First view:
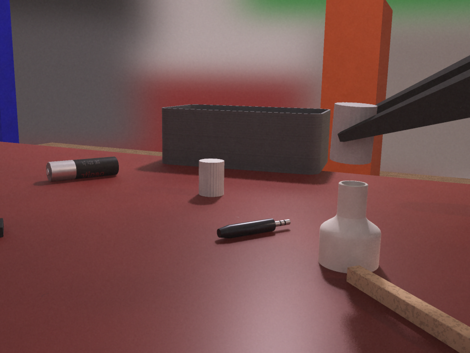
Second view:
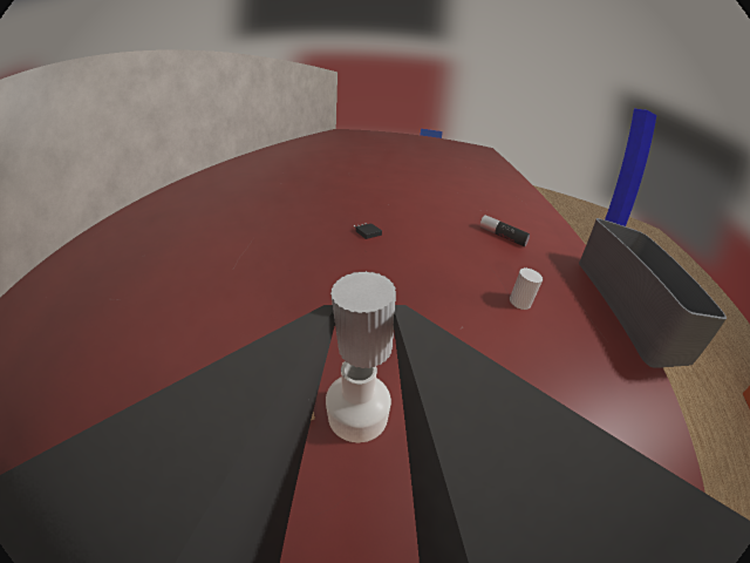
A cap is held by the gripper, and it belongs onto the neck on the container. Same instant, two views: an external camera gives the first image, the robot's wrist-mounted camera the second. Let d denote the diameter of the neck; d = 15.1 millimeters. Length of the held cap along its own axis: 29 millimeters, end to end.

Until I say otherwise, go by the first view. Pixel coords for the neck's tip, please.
(353, 183)

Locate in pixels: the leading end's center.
(350, 159)

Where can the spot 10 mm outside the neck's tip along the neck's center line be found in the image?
(354, 164)

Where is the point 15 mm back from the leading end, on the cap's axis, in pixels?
(353, 131)

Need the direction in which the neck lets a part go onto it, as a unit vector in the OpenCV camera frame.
[-0.02, 0.98, 0.19]

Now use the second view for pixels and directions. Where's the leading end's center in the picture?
(365, 346)

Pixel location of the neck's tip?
(358, 368)

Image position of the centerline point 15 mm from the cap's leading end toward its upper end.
(364, 320)

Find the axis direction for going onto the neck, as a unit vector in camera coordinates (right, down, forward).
[-0.06, 0.81, 0.58]

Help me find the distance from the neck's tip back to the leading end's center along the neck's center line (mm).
11.9

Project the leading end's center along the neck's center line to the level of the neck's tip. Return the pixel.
(364, 364)

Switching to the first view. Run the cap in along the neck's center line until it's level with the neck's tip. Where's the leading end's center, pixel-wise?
(348, 182)

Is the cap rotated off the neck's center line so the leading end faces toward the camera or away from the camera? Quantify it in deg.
3° away

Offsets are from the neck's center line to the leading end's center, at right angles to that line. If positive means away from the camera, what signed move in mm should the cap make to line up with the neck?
-2.1 mm

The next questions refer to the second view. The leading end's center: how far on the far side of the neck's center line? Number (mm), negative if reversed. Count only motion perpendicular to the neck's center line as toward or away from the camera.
+2.3

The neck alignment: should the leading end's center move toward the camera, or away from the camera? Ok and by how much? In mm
2.3 mm toward
